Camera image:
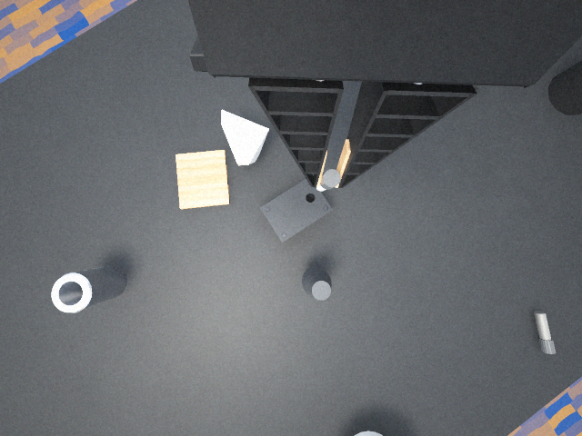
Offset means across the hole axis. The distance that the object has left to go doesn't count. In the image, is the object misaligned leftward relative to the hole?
No
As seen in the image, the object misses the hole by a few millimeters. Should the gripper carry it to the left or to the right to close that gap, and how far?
To the left, 2.6 mm
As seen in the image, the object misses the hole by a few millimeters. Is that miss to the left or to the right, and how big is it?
To the right, 2.6 mm
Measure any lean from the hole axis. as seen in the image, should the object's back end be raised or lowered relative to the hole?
it should be raised.
